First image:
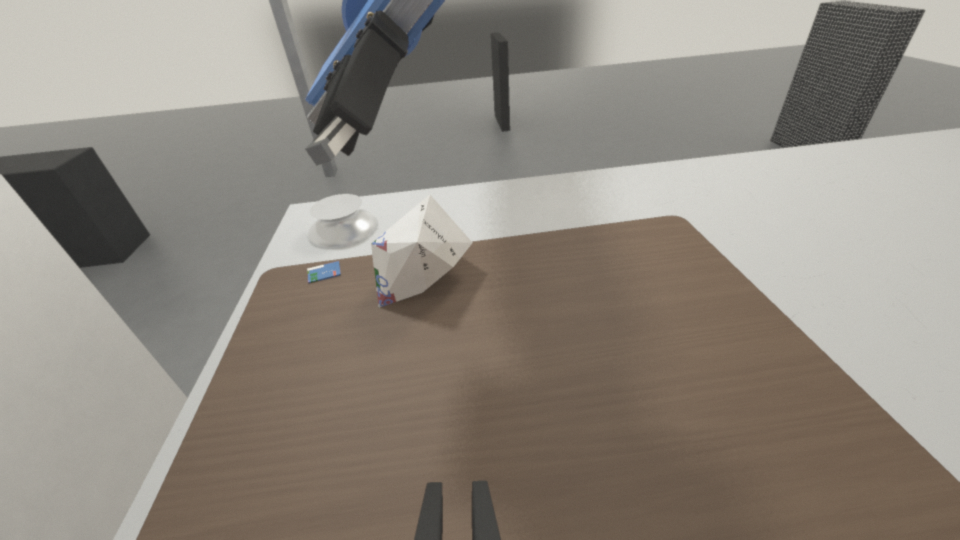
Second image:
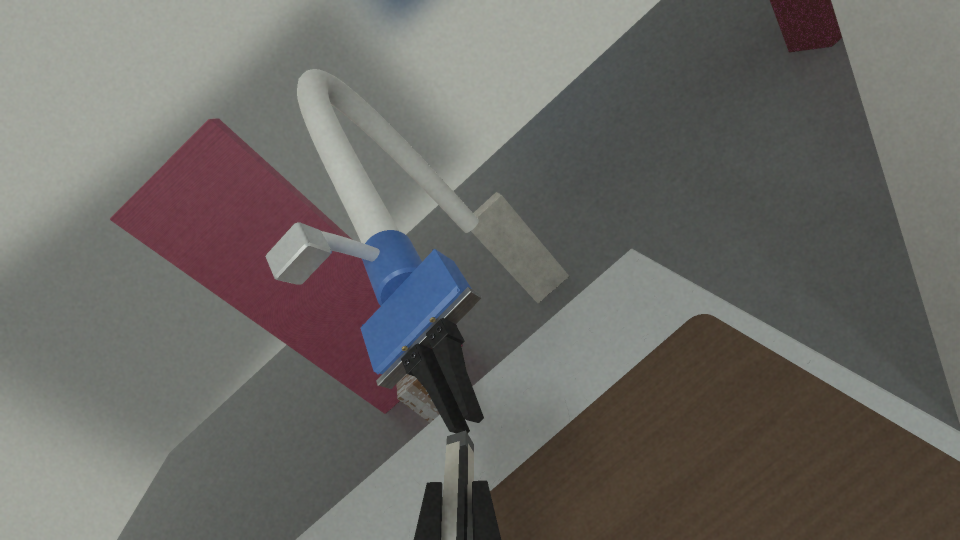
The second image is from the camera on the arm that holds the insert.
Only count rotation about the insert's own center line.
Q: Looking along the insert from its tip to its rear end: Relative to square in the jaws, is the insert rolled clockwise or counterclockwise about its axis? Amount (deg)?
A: 24 degrees clockwise
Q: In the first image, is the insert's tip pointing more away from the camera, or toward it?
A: toward
